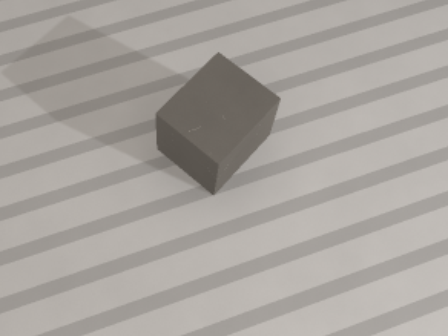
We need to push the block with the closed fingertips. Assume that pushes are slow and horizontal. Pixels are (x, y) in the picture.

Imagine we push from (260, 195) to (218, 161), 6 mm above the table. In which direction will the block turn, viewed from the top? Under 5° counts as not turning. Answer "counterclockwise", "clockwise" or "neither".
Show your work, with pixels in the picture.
In the picture, it goes mostly left.
The center of mass is at (216, 124). Projected to the push's height, it's at (214, 137).
The push's line passes below the center of mass.
Pushing left, below the center of mass, turns it clockwise.
Answer: clockwise
